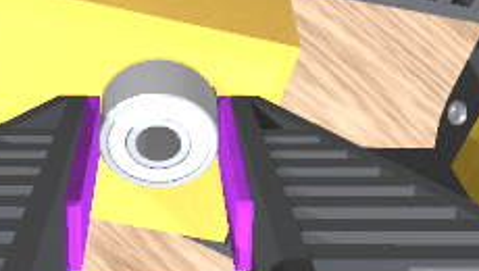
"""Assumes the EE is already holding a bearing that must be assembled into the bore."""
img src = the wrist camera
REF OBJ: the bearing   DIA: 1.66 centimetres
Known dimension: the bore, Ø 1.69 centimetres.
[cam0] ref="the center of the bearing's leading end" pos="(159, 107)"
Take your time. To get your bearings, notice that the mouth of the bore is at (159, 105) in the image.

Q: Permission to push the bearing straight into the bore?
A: Yes. It's lined up and straight, so slide it straight in.
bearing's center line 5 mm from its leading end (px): (158, 129)
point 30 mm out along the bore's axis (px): (155, 261)
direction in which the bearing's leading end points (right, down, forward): [0.01, -0.56, 0.83]
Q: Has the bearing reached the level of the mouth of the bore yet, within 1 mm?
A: yes
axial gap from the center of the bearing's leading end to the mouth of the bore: 1 mm
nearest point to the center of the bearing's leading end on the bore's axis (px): (159, 107)
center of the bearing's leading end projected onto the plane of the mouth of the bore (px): (159, 105)
